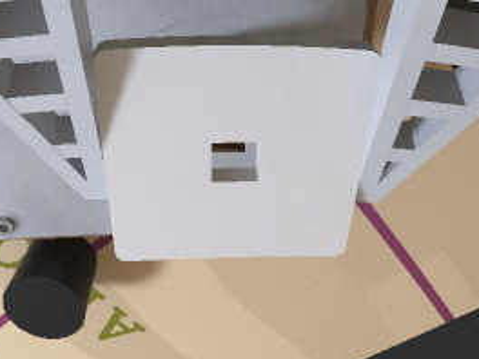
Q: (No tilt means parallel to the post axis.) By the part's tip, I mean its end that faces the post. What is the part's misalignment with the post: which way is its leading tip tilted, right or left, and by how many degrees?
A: Left, 2 degrees

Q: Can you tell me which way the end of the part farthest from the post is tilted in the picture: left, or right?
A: Right

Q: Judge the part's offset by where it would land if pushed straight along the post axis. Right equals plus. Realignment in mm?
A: -1.0 mm

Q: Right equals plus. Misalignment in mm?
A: 1.0 mm

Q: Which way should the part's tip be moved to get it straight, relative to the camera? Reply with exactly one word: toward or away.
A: away

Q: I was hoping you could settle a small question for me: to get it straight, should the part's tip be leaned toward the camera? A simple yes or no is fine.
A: No
